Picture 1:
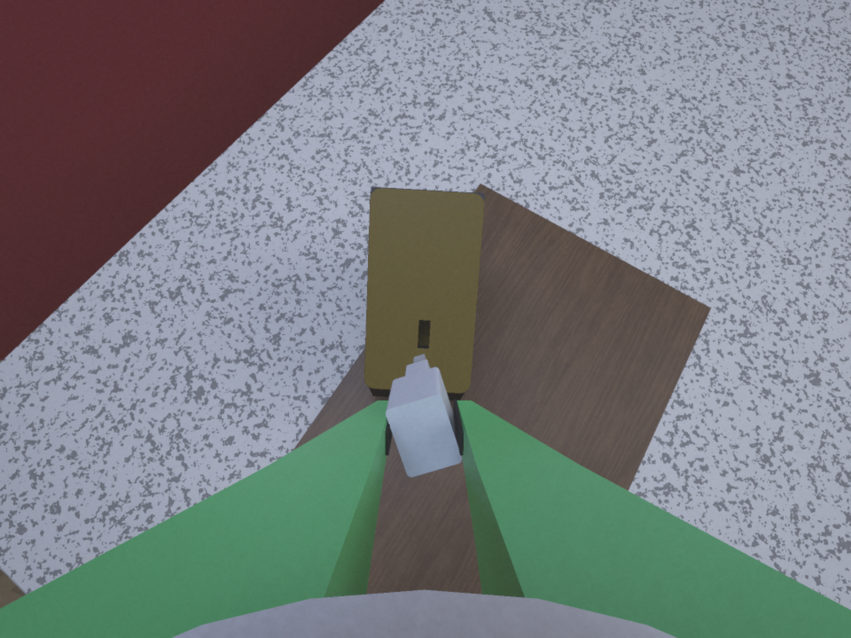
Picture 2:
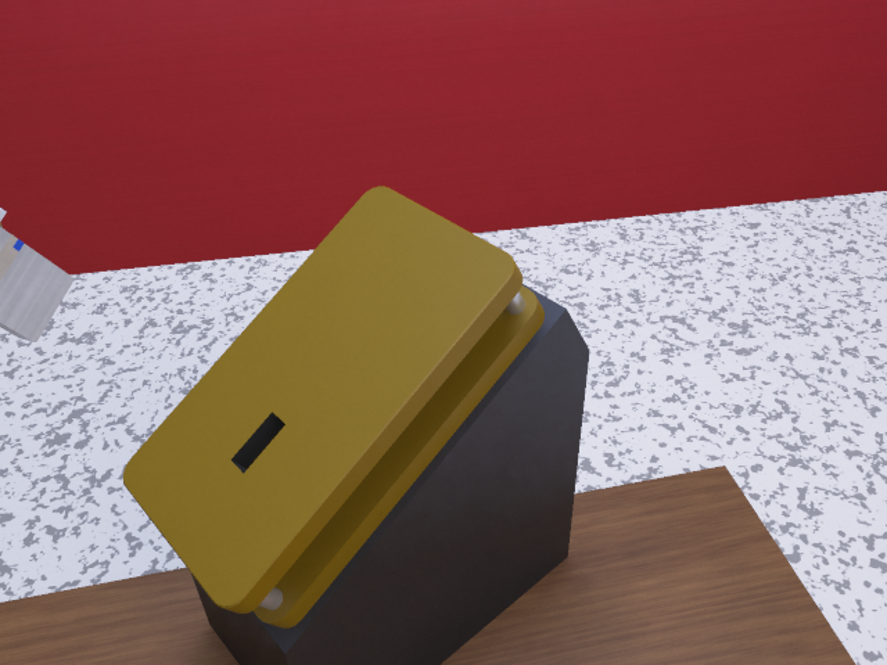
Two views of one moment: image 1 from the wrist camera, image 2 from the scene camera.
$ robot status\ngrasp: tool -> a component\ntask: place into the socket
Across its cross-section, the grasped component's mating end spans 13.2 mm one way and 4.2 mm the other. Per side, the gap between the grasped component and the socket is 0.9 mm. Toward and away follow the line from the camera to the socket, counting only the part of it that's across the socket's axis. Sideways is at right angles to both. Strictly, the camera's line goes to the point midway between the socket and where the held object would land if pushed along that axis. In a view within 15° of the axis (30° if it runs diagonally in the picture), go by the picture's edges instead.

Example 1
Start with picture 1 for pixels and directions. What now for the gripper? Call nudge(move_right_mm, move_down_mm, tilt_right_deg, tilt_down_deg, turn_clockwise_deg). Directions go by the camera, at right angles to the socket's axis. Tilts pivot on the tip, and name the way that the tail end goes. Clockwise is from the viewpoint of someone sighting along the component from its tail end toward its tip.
nudge(-0.4, 0.0, 0, 0, 21)
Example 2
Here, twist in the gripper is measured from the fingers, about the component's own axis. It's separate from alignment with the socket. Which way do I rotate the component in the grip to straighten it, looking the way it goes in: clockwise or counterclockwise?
clockwise
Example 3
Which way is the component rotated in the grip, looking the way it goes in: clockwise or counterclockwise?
counterclockwise
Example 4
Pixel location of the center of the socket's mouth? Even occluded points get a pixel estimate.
(423, 334)
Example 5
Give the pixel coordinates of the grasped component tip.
(424, 371)
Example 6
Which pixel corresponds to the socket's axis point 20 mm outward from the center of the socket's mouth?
(423, 343)
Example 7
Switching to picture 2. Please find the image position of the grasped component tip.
(49, 309)
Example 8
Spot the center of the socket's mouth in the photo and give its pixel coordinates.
(258, 442)
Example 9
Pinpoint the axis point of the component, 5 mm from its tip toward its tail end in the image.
(26, 294)
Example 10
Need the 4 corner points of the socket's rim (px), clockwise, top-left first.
(272, 411), (285, 424), (243, 473), (230, 459)
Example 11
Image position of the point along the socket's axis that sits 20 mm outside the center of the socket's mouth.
(206, 409)
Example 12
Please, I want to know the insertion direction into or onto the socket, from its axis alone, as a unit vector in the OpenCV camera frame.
[0.39, 0.47, 0.79]
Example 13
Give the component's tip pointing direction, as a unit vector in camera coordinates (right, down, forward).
[0.39, 0.47, 0.79]
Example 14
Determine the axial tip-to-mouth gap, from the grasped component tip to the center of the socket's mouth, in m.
0.065
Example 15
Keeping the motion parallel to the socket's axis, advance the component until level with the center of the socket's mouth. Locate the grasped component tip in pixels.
(258, 443)
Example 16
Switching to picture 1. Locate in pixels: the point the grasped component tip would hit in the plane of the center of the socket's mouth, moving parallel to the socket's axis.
(424, 334)
